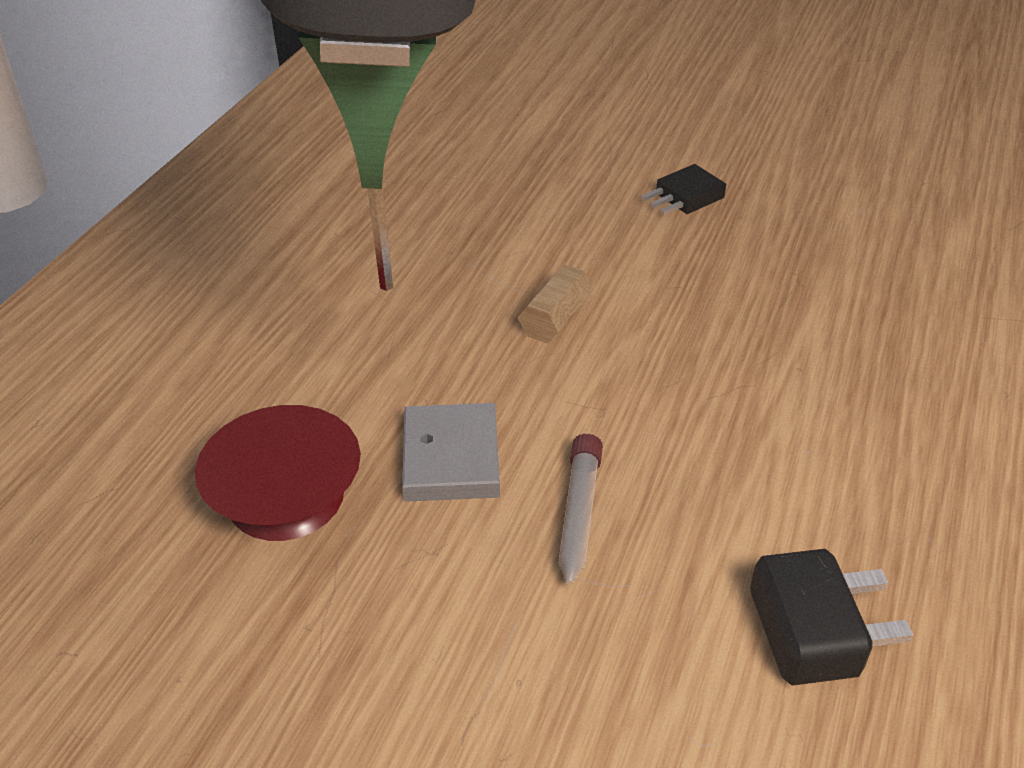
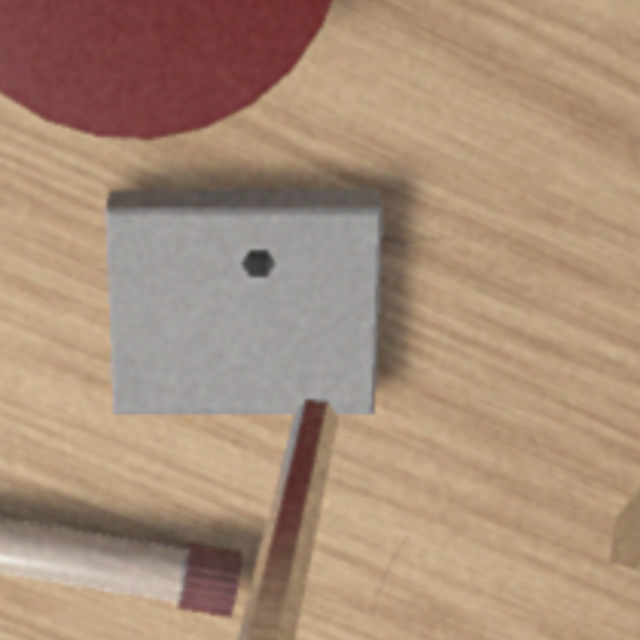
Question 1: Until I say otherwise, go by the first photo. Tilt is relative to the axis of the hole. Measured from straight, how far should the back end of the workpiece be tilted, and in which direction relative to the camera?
8°, away from the camera

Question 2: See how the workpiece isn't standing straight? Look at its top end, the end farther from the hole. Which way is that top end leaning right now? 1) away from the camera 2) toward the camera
2

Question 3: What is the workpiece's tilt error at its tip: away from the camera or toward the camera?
The tip is off by 8° away from the camera.

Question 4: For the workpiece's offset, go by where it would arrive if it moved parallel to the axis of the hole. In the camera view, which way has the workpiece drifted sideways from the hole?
To the left

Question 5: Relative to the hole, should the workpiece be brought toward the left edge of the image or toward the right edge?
It should be brought toward the right edge.

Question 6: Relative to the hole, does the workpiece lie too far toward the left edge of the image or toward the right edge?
It lies too far toward the left edge.

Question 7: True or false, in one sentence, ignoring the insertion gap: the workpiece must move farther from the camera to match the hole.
False, it must not move farther from the camera.
